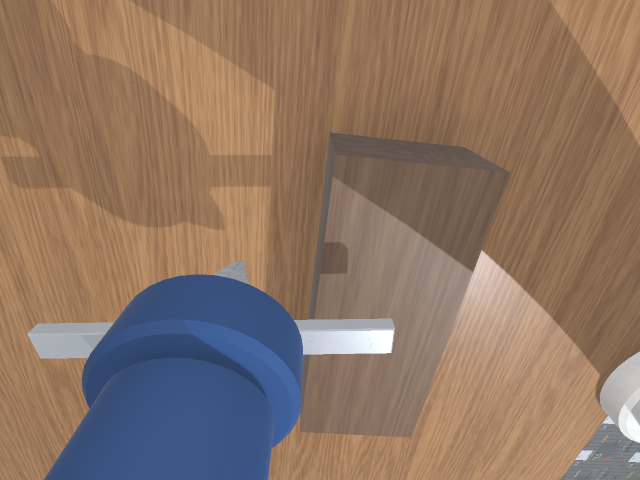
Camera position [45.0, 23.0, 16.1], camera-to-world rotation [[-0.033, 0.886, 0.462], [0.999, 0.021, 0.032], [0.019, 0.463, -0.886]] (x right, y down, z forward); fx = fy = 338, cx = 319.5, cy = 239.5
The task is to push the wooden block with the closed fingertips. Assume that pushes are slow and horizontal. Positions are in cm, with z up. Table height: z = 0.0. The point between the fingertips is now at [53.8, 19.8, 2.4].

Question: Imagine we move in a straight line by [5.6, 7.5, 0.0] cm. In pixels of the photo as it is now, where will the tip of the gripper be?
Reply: [383, 355]

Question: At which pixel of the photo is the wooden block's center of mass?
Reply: [375, 301]

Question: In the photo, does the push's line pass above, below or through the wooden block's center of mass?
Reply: Below it

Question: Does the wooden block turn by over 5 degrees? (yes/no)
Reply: yes

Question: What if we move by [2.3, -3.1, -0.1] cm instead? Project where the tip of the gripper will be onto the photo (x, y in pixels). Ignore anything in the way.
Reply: [183, 304]

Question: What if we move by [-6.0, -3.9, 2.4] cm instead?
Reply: [94, 151]

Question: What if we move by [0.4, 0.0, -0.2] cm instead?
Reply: [242, 273]

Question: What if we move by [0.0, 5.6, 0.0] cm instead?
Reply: [357, 270]
